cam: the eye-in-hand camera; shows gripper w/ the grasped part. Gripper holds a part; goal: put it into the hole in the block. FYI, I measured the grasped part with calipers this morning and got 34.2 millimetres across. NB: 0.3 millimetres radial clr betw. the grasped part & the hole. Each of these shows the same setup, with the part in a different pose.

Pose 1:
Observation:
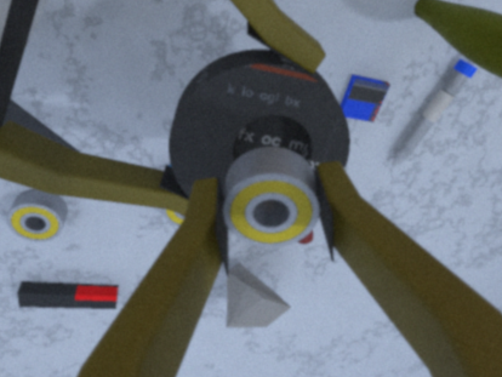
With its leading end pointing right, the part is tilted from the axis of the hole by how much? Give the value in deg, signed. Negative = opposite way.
4

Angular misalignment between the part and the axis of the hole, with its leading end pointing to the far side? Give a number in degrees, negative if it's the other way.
-2

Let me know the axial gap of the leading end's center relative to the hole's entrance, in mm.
25 mm

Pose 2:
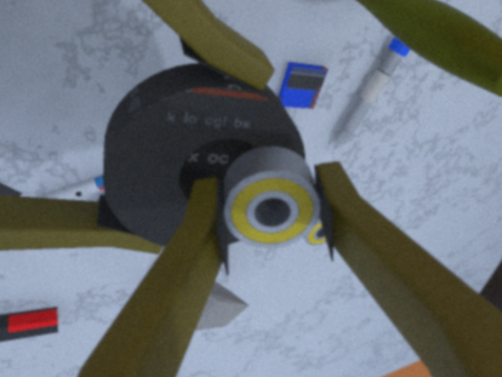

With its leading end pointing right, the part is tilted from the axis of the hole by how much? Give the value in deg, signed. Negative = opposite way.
10

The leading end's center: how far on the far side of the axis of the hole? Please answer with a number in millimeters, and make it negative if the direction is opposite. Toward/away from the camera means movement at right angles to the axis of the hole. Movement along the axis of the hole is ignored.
4

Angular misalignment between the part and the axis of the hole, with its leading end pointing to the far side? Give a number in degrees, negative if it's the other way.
9

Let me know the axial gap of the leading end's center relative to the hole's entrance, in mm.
10 mm

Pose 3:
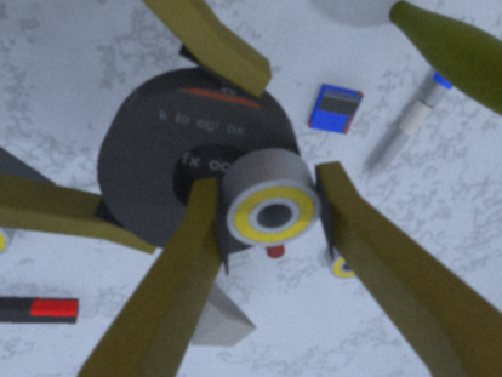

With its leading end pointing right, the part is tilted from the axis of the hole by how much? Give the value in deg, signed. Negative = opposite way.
-5

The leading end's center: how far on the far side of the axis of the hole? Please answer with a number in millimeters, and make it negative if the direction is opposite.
-1

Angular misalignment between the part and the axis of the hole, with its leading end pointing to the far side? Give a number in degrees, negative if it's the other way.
-7

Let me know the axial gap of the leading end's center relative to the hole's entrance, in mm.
3 mm

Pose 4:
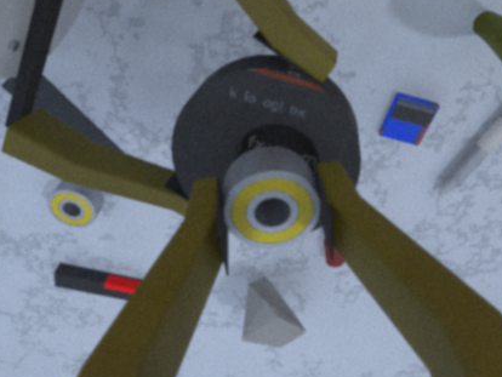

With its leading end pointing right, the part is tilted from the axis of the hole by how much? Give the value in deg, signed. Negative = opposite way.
-12

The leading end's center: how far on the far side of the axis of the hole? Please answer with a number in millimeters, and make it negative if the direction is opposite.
2

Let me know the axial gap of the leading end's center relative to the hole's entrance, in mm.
14 mm

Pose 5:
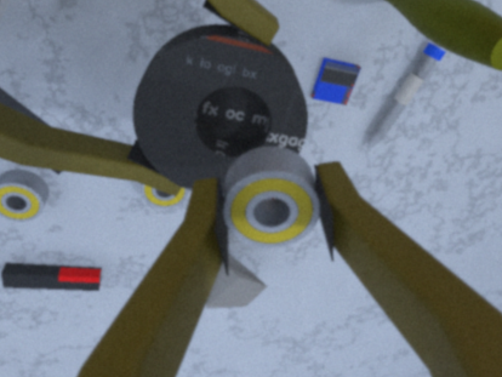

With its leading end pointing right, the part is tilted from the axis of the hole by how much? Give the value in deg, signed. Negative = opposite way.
2

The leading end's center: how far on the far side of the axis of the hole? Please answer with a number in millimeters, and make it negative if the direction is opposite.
8

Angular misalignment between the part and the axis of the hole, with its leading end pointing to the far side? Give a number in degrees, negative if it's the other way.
0

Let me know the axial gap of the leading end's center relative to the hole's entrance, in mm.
41 mm
